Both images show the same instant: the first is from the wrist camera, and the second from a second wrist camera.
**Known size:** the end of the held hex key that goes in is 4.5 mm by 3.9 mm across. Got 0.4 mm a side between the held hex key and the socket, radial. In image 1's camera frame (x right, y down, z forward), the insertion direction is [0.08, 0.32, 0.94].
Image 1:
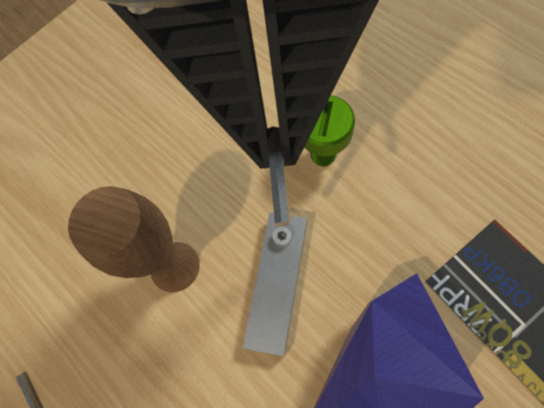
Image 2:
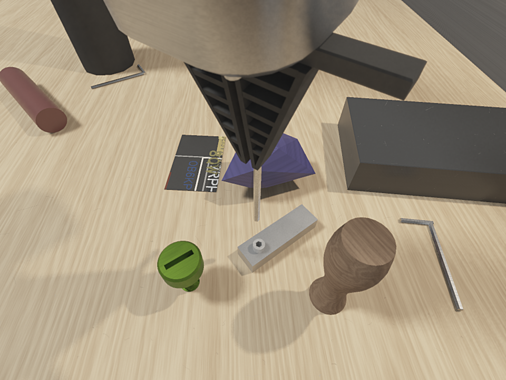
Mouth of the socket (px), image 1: (281, 235)
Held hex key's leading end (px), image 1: (287, 219)
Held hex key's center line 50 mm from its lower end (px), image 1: (279, 175)
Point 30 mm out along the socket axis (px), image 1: (278, 219)
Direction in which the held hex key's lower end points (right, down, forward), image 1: [0.08, 0.35, 0.93]
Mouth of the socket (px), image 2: (258, 244)
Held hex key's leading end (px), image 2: (256, 219)
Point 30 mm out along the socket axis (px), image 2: (260, 225)
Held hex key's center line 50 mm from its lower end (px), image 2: (257, 174)
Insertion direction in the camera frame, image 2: [-0.01, 0.62, 0.79]
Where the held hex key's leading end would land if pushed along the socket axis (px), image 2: (255, 240)
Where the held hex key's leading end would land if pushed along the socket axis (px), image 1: (290, 236)
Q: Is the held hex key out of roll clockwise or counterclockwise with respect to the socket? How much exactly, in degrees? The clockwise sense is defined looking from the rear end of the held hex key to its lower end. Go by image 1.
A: Unclear from this view: somewhere between 6° clockwise and 23° counterclockwise. I'd look again from closer, or from another side.
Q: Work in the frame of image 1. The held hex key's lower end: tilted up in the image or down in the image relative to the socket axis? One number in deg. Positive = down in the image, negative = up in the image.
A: +1
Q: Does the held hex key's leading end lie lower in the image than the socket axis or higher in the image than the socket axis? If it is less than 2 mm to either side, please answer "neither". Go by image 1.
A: neither
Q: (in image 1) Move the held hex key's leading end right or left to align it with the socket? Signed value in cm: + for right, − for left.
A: -0.43
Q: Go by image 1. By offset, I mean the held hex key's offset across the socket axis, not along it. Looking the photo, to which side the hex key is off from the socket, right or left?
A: Right
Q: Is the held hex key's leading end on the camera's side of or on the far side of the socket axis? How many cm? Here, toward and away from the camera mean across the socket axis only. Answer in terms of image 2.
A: Far side, 0.32 cm
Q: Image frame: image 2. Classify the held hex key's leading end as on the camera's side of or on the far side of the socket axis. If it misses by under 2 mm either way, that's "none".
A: Far side
